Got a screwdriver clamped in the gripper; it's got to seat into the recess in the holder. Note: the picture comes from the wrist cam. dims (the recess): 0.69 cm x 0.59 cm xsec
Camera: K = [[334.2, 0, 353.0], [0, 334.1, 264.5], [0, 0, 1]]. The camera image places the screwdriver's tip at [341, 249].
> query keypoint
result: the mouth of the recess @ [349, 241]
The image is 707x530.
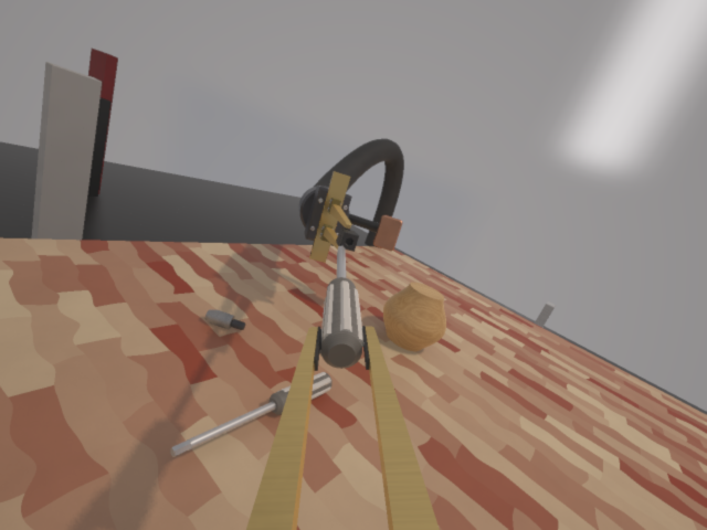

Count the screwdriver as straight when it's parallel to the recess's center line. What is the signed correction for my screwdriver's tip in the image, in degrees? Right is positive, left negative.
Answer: -8.4°

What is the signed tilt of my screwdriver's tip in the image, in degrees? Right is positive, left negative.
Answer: 8.4°

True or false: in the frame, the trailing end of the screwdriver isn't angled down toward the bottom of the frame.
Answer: False

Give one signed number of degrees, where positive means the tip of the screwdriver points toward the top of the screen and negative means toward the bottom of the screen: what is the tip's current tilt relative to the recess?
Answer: 4.0

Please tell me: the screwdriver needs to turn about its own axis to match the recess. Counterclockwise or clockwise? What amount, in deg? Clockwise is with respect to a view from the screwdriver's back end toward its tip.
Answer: Hard to tell from this view: probably between 4.0° clockwise and 30.0° counterclockwise. A closer look or another angle would help.

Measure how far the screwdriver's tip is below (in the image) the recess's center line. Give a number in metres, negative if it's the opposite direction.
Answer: 0.005

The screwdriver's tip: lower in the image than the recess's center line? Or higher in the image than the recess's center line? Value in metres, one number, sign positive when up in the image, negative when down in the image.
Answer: -0.005

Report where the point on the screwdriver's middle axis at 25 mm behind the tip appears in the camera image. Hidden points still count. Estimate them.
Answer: [341, 259]

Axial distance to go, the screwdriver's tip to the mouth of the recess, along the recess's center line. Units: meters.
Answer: Can't tell exactly from this far: roughly 0.000 to 0.015 m. A closer look would settle it.

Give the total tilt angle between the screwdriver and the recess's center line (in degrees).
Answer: 9.4
